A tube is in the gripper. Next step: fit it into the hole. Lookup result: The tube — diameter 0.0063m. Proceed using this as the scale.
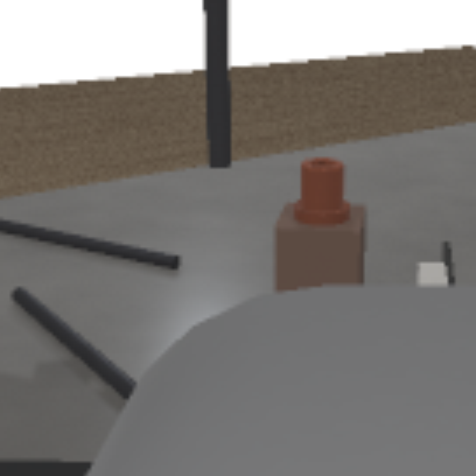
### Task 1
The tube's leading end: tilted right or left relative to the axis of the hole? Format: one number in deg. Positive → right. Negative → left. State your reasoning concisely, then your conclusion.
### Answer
Leading end at (219, 165)
30 mm back along its center line: (217, 54)
If it were straight, that would be at (217, 54)
The difference has a component of 0.0 px right
At about 3.89 px/mm, that's 0.0 / 3.89 = 0.0 mm
Its top leans asin(0.0 / 30) = 0° that way
Answer: 0

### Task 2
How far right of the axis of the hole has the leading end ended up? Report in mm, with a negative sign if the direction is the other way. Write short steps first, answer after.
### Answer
Leading end at (219, 165), hole at (322, 163)
Gap along the axis ≈ 0.2 mm
Pushed straight in, it lands at (219, 165)
Its miss has a component of 102.6 px left
Scale that way ≈ 3.68 px/mm
Offset = 102.6 / 3.68 = 27.9 mm
Answer: -27.9

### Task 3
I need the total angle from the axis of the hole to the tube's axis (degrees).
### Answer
0 degrees
